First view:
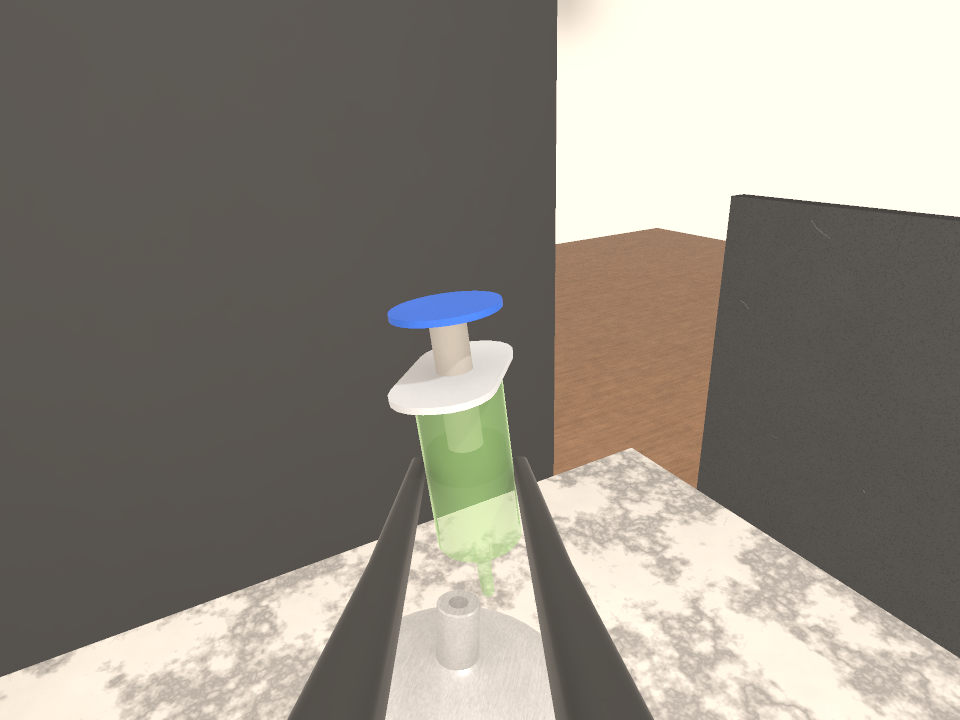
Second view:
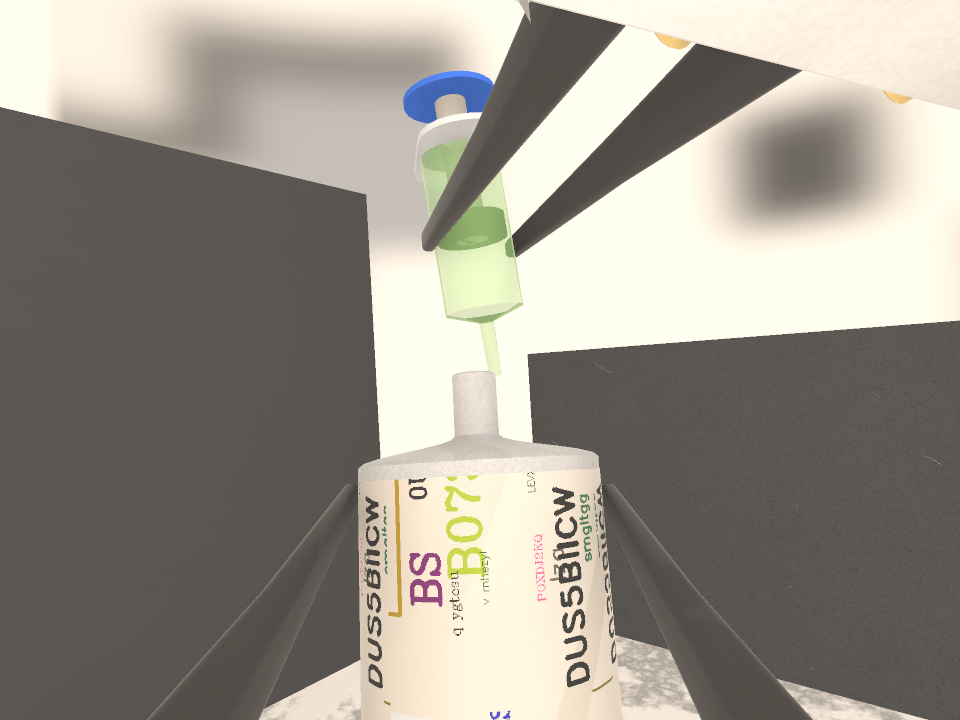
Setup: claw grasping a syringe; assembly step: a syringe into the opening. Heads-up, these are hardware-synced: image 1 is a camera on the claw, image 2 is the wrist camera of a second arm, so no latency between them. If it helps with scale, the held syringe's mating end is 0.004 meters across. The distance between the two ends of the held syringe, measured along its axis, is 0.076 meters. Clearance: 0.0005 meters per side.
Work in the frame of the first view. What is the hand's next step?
Tilt the syringe's tail end 8.7 degrees right and 5.5 degrees to the far side, pivoting on its tip. Shift the syringe 7 mm left and 4 mm to the near side. Then slide it straight in.
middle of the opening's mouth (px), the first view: (458, 602)
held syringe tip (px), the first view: (488, 592)
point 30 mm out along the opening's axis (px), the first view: (460, 491)
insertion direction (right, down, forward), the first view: [-0.02, 0.97, 0.23]
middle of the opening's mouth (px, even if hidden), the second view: (473, 374)
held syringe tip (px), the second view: (495, 375)
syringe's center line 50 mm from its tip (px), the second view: (464, 190)
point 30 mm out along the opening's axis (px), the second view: (467, 261)
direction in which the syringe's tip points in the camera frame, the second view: [0.16, 0.99, -0.05]
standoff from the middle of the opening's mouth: 0 mm
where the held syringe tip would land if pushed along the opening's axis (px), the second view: (495, 377)
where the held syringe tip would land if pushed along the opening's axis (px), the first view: (488, 593)
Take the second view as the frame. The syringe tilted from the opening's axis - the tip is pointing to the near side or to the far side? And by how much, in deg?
far side, 8.3 degrees
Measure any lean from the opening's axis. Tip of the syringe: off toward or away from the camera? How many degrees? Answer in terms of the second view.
Away, 8.3°
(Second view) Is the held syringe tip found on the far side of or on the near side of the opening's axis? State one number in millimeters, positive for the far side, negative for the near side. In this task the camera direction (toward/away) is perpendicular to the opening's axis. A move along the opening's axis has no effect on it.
+6
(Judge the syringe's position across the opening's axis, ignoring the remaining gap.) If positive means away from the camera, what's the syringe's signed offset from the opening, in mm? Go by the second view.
+6 mm
